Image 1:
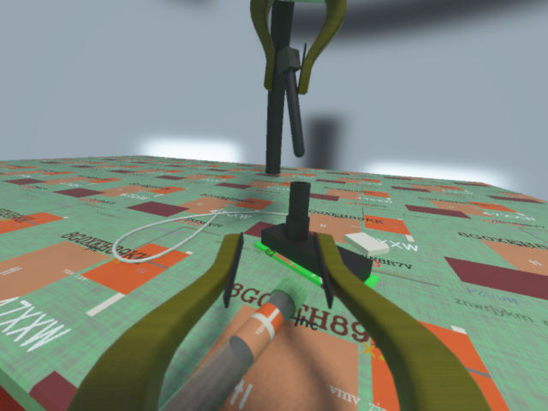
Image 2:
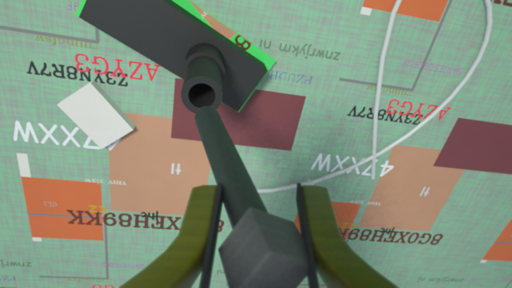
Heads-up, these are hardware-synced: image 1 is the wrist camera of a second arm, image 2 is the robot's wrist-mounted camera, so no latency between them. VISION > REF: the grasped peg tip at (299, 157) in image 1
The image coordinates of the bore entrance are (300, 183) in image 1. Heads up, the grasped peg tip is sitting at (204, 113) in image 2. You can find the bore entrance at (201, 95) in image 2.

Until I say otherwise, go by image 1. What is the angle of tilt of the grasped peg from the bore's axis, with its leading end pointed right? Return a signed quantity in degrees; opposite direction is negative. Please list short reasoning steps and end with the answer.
Leading end at (299, 157)
50 mm back along its center line: (291, 91)
If it were straight, that would be at (304, 89)
The difference has a component of 12.8 px left
At about 1.3 px/mm, that's 12.8 / 1.3 = 9.8 mm
Its back end leans asin(9.8 / 50) = 11° that way, so its leading end points right
So: 11

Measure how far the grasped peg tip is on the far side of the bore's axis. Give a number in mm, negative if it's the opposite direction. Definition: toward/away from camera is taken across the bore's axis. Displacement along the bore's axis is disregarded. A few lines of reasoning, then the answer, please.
Image 1: leading end at (299, 157), bore at (300, 183)
Image 2: leading end at (204, 113), bore at (201, 95)
Let g be the gap along the axis, d the offset away from image 1's camera, and s the offset to the right in image 1
s ≈ -2.1 mm
In image 1 it looks 21.1 mm out along the axis: 0.98 g + 0.18 d = 21.1
In image 2 it looks 6.4 mm out along the axis: 0.37 g + 0.9 d + 0.22 s = 6.4
Solving: g = 21.8 mm, d = -1.3 mm
So: -1.3

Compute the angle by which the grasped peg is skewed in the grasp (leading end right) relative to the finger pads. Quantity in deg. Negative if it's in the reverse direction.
18

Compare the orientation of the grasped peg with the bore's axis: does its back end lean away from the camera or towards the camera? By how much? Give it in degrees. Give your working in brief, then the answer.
If it were straight, the grasped peg would be seen about 87° from end-on
It's seen about 89° from end-on
Its back end leans 89 - 87 = 2° away from the camera, so its leading end points towards the camera
So: away, 2 degrees
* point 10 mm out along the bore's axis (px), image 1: (301, 171)
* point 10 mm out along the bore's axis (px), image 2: (201, 104)
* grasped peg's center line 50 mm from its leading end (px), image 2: (239, 194)
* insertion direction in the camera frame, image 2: [-0.11, -0.50, 0.86]
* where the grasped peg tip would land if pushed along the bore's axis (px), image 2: (206, 92)
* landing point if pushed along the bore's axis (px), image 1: (298, 183)

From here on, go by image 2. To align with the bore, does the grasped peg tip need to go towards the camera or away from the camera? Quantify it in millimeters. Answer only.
away, 1.8 mm

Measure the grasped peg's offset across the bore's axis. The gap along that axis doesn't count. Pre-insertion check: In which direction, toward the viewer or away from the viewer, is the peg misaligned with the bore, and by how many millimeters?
Toward the viewer, 1.8 mm

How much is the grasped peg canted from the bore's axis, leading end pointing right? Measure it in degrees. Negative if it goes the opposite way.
-12

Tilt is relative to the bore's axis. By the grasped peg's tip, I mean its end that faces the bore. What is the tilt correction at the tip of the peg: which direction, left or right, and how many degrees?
Right, 12°

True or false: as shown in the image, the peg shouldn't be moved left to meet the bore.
False
